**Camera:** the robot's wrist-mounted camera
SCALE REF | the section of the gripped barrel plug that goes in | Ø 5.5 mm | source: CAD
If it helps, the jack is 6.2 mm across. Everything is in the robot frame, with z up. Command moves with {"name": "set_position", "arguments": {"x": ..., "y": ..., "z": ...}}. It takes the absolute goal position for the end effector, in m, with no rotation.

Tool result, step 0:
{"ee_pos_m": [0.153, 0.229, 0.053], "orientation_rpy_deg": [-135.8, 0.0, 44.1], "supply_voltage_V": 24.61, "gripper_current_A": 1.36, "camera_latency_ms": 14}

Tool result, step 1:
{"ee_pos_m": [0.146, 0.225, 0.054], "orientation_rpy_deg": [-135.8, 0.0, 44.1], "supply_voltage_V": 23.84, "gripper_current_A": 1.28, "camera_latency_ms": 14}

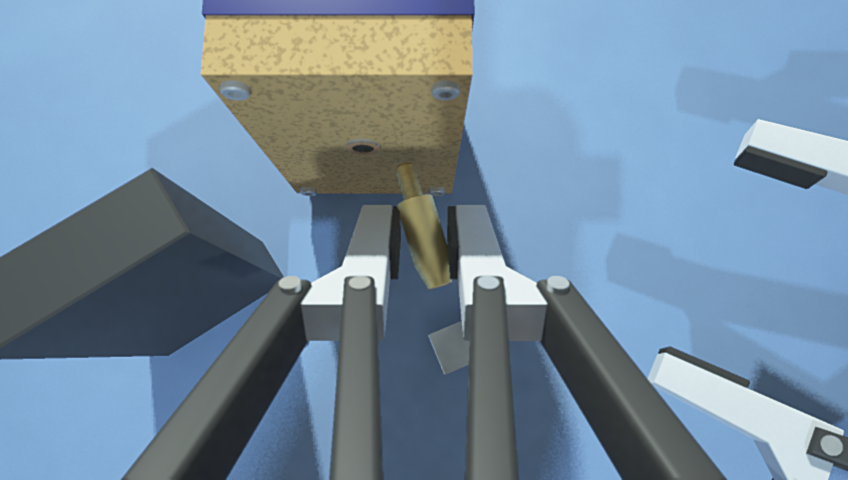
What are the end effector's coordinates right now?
[0.146, 0.225, 0.054]
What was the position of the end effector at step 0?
[0.153, 0.229, 0.053]
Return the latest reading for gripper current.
1.28 A
